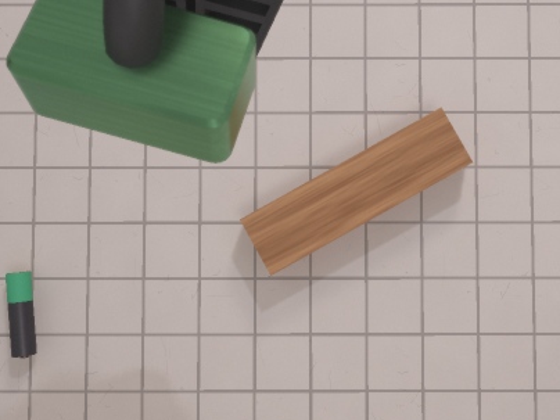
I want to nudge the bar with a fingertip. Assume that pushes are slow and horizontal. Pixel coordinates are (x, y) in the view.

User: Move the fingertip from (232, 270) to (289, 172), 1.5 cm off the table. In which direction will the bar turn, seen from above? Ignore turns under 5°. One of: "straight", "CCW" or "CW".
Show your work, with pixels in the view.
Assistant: In the view, it goes mostly up.
The center of mass is at (355, 192).
The push's line passes left of the center of mass.
Pushing up, left of the center of mass, turns it clockwise.
Answer: CW
